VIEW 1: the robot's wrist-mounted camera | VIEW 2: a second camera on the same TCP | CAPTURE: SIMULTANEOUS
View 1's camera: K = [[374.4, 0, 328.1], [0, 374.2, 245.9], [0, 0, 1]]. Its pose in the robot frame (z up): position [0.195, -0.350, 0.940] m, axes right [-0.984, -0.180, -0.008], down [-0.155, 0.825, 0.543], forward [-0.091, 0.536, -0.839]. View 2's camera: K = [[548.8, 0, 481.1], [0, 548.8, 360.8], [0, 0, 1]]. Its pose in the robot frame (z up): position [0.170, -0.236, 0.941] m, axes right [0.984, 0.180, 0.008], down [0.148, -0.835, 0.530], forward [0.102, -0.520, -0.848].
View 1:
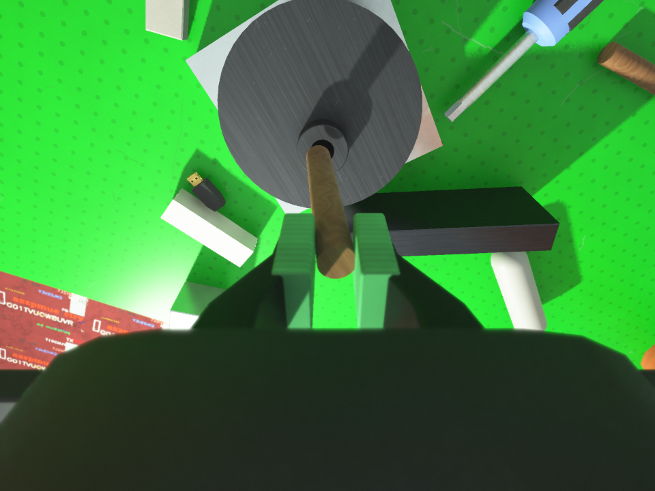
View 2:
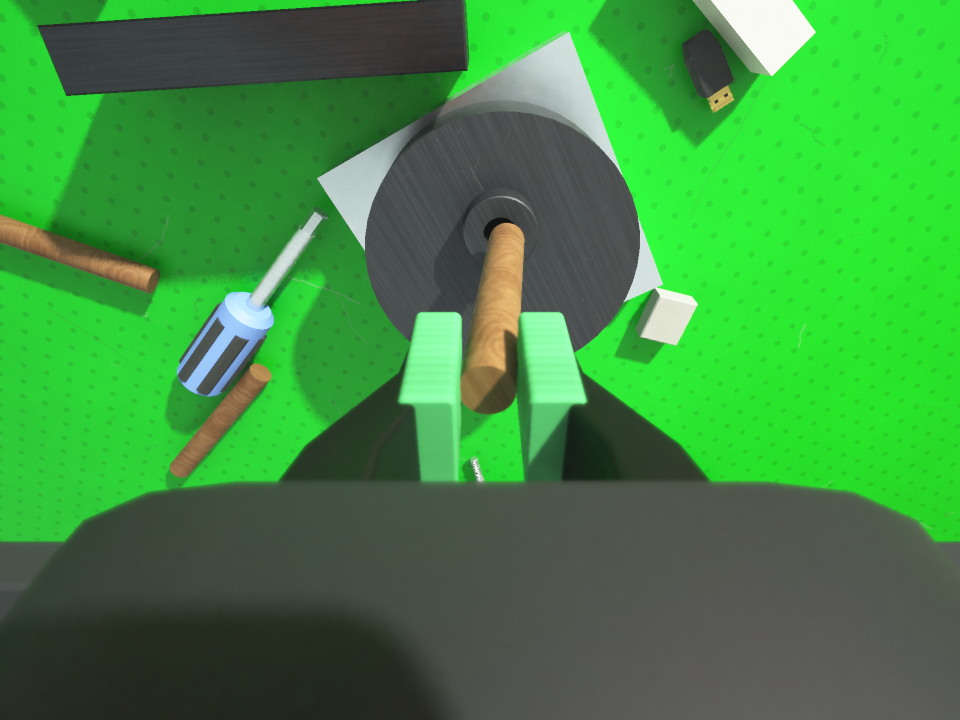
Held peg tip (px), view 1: [318, 157]
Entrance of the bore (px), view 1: [322, 151]
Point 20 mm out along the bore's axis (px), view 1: [321, 167]
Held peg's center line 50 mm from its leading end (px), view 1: [327, 207]
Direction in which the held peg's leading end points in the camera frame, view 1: [-0.08, -0.54, 0.83]
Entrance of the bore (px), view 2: [500, 234]
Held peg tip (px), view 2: [506, 240]
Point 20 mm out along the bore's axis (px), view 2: [503, 257]
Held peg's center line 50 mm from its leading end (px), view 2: [497, 312]
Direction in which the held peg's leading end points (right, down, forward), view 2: [0.08, -0.52, 0.85]
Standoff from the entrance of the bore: 7 mm
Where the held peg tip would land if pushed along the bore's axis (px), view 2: [505, 233]
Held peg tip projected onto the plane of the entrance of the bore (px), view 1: [318, 152]
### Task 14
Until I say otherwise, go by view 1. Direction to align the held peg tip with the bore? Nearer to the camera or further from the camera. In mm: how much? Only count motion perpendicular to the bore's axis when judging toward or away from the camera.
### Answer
Nearer, 1 mm
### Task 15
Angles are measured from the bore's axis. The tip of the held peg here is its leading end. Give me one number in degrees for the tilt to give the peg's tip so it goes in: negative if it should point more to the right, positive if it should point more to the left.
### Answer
-5°
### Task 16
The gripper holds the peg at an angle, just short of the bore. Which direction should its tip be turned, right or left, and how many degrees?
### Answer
Right, 5 degrees
